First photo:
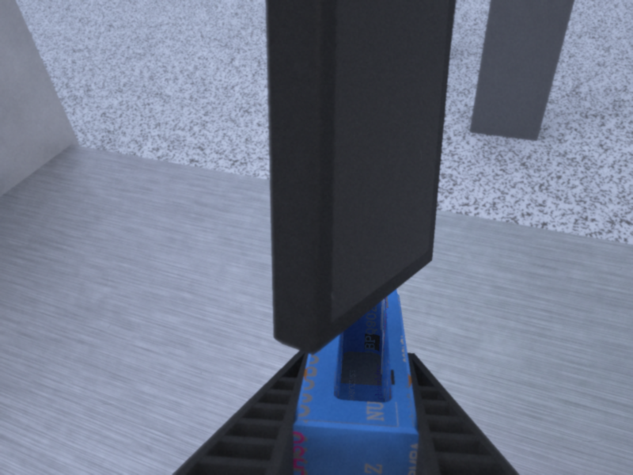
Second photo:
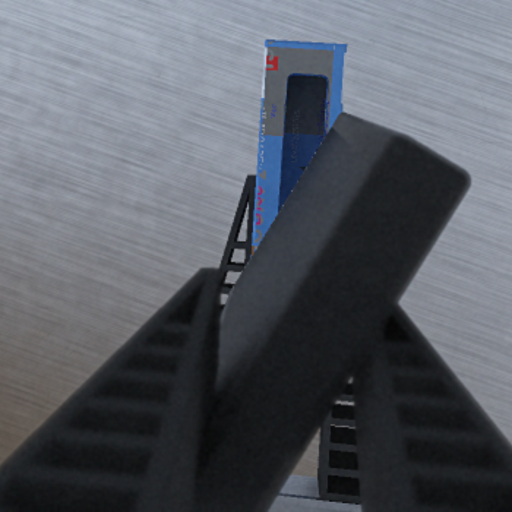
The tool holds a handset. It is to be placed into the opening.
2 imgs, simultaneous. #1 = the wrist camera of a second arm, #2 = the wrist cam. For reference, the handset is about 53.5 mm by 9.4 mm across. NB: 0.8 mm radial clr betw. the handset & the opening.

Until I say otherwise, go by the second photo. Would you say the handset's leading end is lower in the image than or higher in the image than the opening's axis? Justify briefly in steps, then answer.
Tip at (300, 213), opening at (301, 181)
Gap along the axis ≈ 10.9 mm
Pushed straight in, it lands at (300, 208)
Its miss has a component of 26.8 px down in the image
Scale that way ≈ 3.93 px/mm
Offset = 26.8 / 3.93 = 6.8 mm
Final answer: lower
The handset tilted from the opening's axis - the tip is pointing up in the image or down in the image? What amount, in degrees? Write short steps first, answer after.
Tip at (300, 213)
50 mm back along its center line: (300, 247)
If it were straight, that would be at (300, 247)
The difference has a component of 0.0 px down in the image
At about 5.3 px/mm, that's 0.0 / 5.3 = 0.0 mm
Its tail end leans asin(0.0 / 50) = 0° that way
Final answer: 0 deg
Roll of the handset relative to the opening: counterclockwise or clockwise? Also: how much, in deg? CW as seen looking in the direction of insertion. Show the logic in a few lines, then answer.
Across its tip, its midline runs from (288, 206) to (312, 220)
Matched to the opening, that would run from (287, 212) to (314, 214)
So it's rolled about 28° clockwise
Final answer: clockwise, 28 deg
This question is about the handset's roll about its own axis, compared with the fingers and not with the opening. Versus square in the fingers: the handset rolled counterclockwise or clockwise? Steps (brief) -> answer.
Across its tip, its midline runs from (288, 206) to (312, 220)
Square in the fingers, that would run from (287, 212) to (314, 214)
So it's rolled about 28° clockwise
Final answer: clockwise
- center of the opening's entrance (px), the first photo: (363, 327)
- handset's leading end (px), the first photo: (366, 297)
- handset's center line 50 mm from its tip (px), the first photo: (377, 43)
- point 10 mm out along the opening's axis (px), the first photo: (365, 288)
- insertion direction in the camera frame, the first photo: [-0.01, 0.95, 0.32]
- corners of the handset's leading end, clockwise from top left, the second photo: (343, 117), (366, 132), (257, 308), (235, 294)
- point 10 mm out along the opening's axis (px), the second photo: (301, 185)
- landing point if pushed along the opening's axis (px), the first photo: (364, 342)
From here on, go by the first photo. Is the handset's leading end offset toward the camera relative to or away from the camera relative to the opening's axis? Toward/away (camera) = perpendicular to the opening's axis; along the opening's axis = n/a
toward
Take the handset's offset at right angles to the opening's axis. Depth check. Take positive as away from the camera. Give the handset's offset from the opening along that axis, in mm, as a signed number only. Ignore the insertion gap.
-6.8
